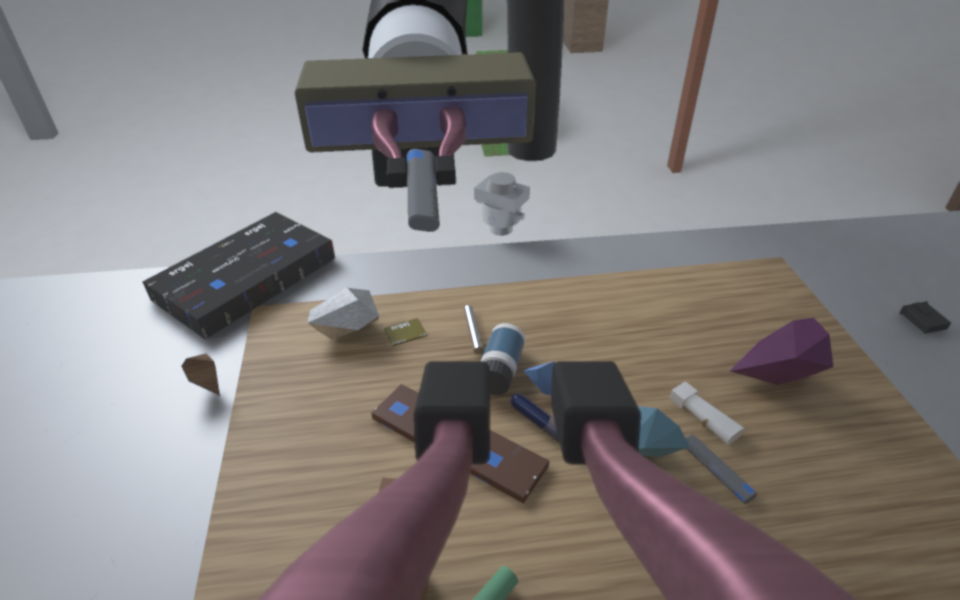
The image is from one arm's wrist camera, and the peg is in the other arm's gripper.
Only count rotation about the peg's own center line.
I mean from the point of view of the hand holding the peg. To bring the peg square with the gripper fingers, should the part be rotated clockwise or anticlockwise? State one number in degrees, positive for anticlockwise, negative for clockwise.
-13

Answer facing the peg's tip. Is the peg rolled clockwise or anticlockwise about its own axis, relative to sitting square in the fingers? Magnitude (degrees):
clockwise, 13°

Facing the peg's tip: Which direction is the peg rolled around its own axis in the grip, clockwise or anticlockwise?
clockwise

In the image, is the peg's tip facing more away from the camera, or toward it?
toward
